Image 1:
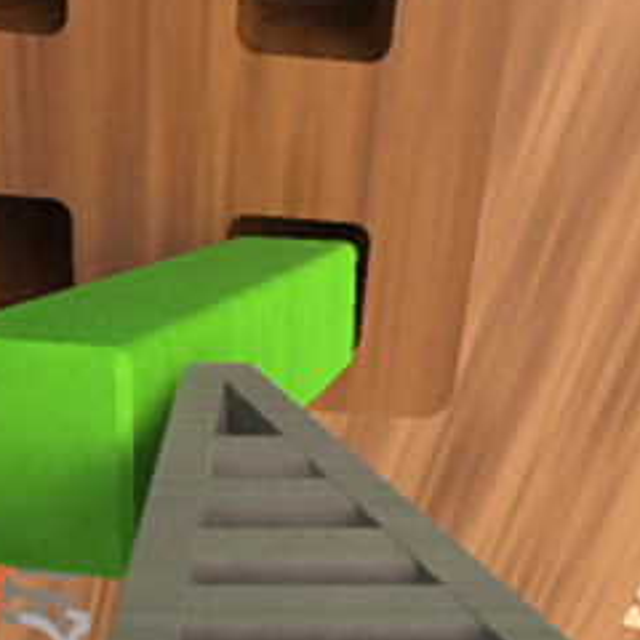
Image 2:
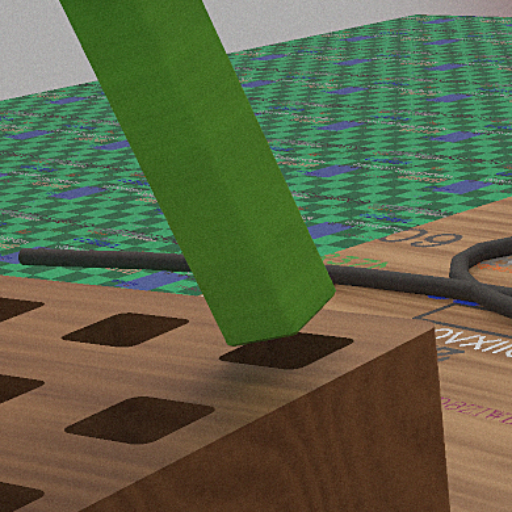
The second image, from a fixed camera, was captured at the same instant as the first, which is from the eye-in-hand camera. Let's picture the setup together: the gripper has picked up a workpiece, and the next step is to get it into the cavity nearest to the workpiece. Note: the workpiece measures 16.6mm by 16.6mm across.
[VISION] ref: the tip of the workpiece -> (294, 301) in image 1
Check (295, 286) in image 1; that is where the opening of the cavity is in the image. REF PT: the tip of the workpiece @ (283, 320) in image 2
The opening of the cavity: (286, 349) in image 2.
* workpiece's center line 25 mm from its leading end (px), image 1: (241, 332)
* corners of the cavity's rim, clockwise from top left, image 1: (227, 212), (372, 224), (358, 356), (221, 345)
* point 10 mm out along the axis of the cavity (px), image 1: (293, 314)
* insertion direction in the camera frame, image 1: [0.00, -0.49, 0.87]
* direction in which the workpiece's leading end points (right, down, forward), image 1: [0.22, -0.26, 0.94]
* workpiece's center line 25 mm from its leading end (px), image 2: (226, 200)
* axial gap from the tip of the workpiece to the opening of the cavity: 5.5 mm
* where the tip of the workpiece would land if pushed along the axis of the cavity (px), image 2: (286, 349)
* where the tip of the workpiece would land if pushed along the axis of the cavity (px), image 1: (295, 286)
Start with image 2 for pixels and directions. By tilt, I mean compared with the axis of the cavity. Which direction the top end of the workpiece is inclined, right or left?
It is inclined to the left.
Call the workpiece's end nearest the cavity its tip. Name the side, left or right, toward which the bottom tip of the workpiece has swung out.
right
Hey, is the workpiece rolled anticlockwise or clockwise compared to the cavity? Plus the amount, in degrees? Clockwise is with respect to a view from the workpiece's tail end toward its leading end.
anticlockwise, 5 degrees
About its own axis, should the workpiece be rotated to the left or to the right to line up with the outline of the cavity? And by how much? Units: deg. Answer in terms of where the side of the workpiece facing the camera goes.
left, 5 degrees
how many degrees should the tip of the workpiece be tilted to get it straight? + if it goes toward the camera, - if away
+3°
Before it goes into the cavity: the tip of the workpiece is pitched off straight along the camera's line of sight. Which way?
Away from the lens
